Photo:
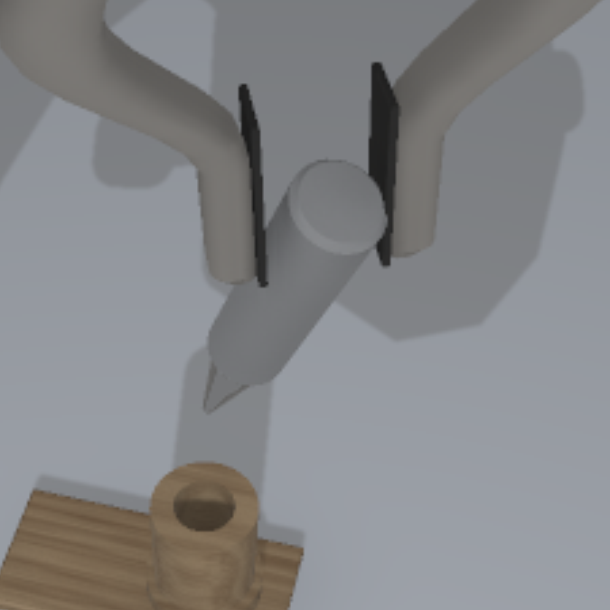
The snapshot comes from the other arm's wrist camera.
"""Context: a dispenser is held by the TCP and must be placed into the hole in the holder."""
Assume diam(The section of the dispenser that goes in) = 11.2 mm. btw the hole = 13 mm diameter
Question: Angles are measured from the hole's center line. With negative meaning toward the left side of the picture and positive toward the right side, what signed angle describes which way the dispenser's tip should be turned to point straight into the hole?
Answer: +14°
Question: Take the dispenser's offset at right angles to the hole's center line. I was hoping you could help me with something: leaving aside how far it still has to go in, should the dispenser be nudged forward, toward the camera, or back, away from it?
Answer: forward
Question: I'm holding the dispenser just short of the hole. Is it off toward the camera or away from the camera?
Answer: It's off away from the camera.
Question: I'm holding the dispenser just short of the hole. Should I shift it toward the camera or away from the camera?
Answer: I should shift it toward the camera.
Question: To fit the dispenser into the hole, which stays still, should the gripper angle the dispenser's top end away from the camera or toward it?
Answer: Angle the top end 16 degrees away from the camera.
